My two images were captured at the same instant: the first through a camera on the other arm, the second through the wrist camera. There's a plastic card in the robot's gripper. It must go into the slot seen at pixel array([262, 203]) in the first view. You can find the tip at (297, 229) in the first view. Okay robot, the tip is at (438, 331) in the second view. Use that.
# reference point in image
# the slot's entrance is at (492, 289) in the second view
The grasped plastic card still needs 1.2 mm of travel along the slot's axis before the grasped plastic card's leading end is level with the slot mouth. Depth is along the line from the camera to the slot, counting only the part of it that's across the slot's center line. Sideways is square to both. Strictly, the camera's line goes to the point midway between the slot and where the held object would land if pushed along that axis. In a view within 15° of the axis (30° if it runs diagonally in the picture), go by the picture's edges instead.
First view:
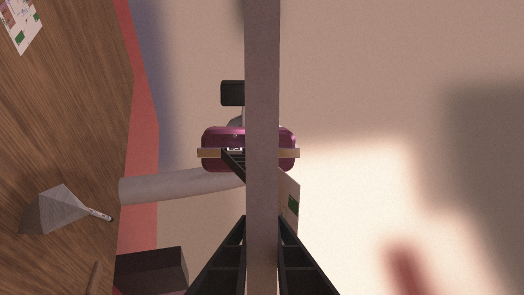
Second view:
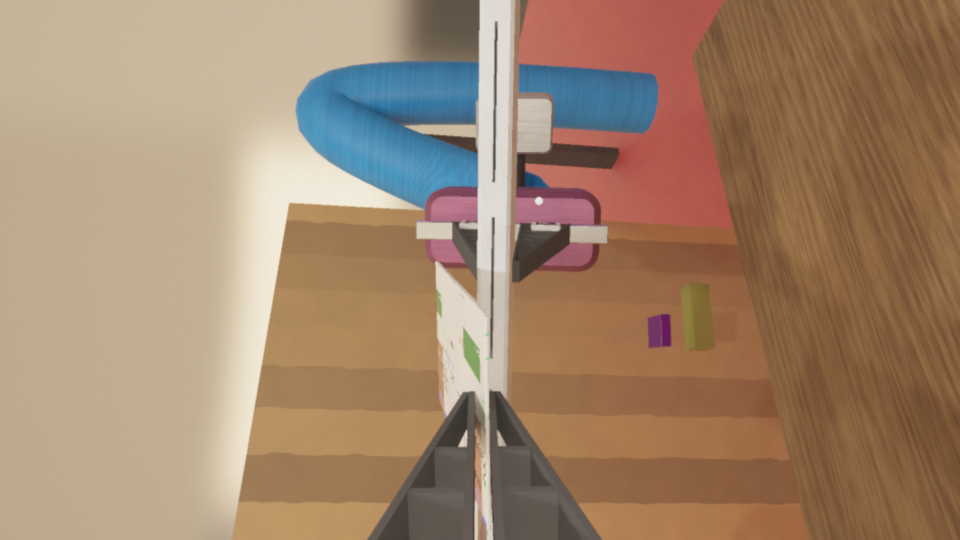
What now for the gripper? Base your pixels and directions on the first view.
Tilt the plastic card's tail end 16.7 degrees right and 5.2 degrees away from the camera, pivoting on its tip. Shift the plastic card 17.6 mm left and 19.4 mm towards the camera. Then push it straight in.
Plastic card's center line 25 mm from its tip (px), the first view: (281, 211)
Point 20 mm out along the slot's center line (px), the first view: (262, 190)
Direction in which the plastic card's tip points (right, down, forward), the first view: [0.30, 0.24, -0.92]
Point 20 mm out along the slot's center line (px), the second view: (487, 303)
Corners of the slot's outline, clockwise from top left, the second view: (491, 219), (494, 219), (492, 356), (489, 355)
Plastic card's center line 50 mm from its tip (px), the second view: (461, 375)
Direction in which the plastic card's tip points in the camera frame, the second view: [-0.20, -0.15, 0.97]
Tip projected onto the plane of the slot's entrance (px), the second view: (439, 330)
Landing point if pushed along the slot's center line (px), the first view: (297, 230)
